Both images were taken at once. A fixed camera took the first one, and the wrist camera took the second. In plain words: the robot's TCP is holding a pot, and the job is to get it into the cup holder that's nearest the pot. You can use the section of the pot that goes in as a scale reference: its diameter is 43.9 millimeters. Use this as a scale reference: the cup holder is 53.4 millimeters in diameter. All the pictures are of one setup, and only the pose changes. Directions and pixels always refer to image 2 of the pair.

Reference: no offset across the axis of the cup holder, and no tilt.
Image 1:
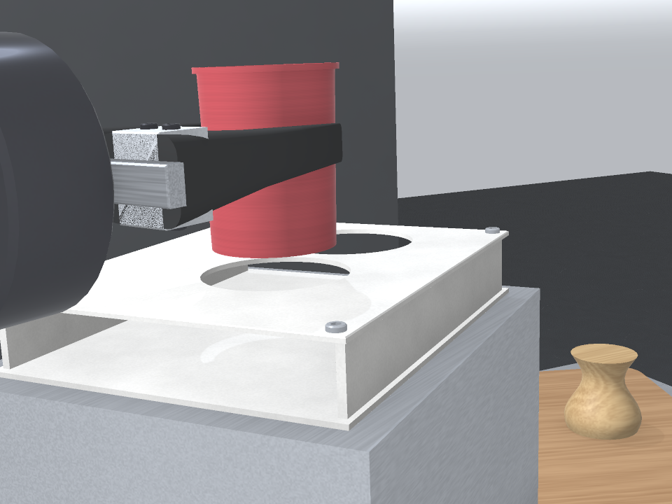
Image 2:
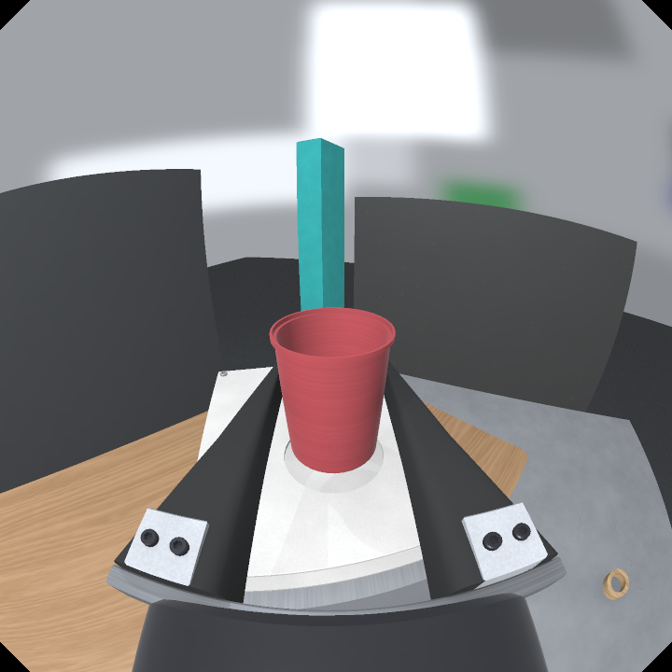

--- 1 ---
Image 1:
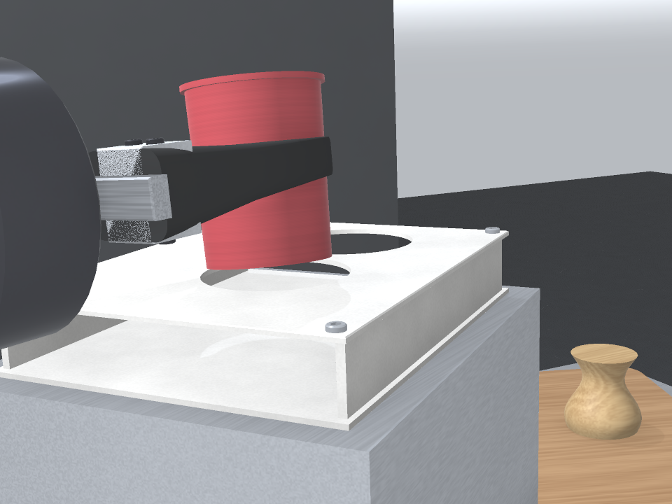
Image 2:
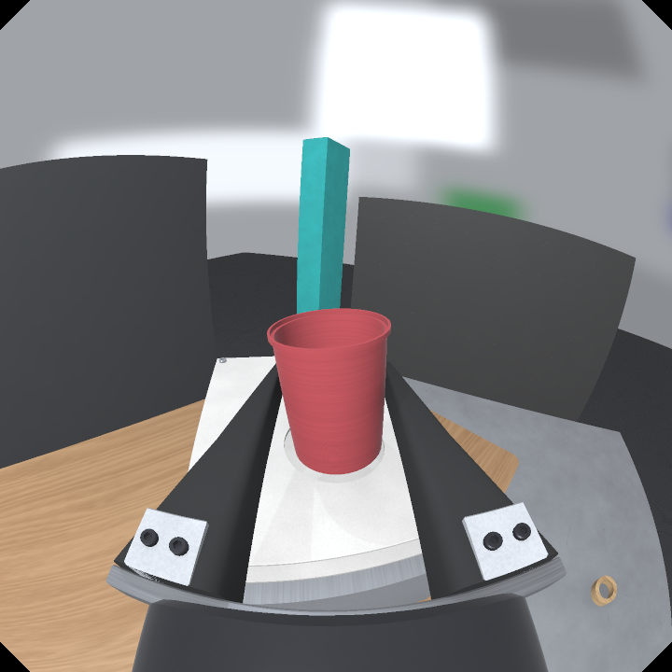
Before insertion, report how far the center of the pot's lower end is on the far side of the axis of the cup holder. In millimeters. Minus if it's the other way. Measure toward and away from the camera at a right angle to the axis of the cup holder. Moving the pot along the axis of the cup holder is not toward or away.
-5
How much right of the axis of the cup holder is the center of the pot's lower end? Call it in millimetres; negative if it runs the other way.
2
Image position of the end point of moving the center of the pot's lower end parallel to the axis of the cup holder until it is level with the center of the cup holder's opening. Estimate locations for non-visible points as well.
(337, 449)

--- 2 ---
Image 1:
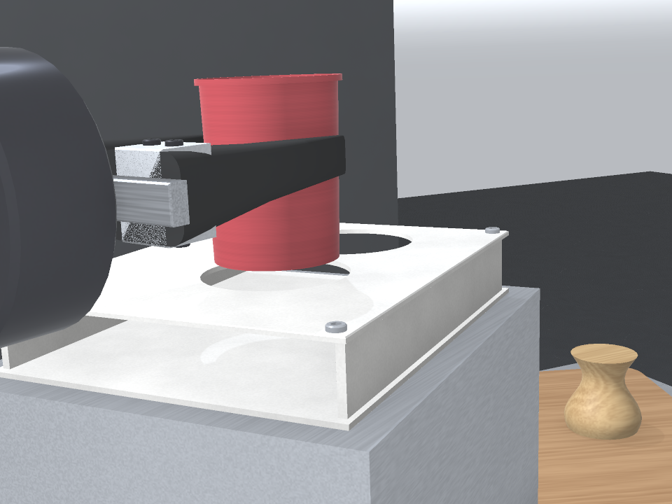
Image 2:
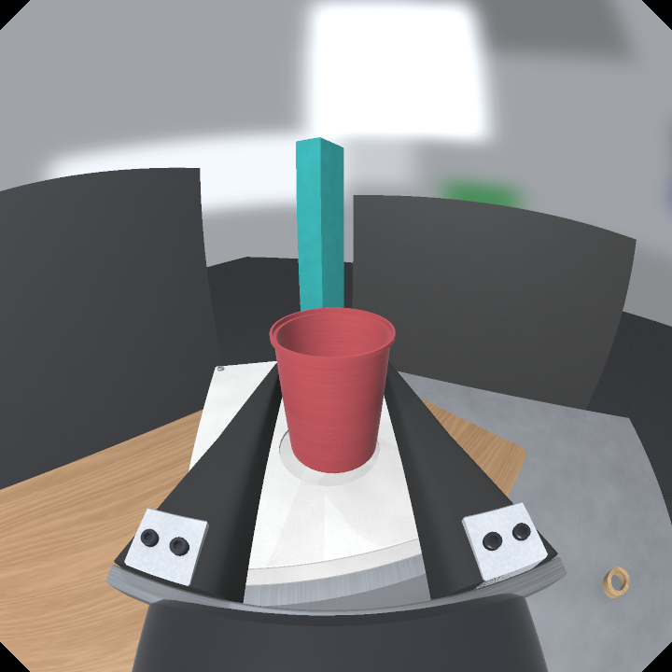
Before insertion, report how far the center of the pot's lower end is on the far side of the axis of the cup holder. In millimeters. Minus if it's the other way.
-2
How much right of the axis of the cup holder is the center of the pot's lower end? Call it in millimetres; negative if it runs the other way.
2
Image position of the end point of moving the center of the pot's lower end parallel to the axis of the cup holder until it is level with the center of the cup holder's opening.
(333, 448)

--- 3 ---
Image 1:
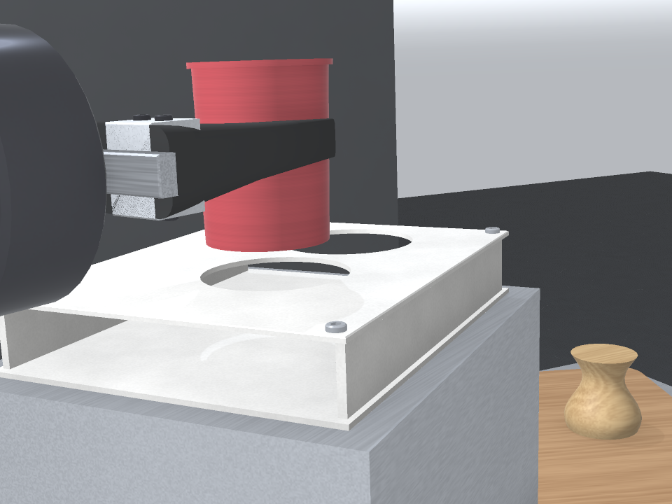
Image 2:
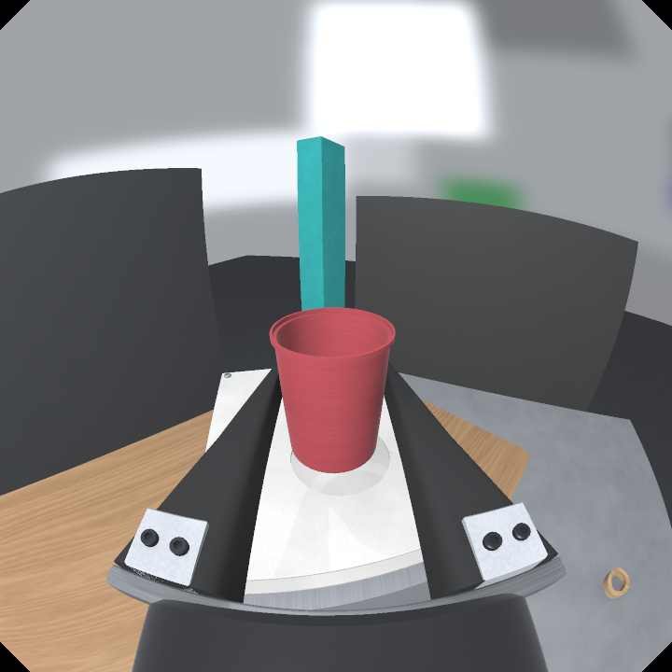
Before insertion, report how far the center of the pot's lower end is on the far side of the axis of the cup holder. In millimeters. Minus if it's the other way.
0
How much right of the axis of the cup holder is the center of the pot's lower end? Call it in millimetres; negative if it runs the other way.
-3
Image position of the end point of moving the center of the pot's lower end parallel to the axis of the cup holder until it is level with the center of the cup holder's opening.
(333, 454)
